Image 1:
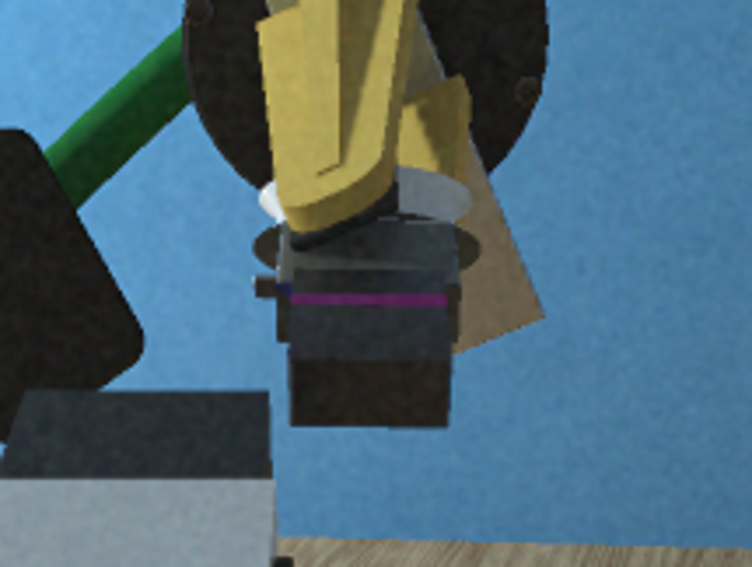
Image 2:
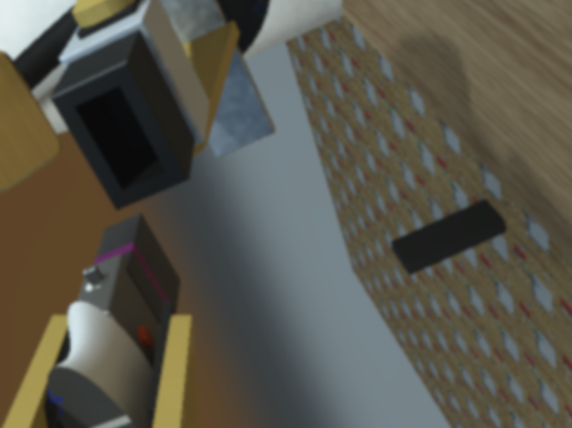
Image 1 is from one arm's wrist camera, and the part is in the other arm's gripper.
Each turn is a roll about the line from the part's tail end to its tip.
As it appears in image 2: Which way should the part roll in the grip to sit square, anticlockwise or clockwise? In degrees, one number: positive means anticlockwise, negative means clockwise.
-25
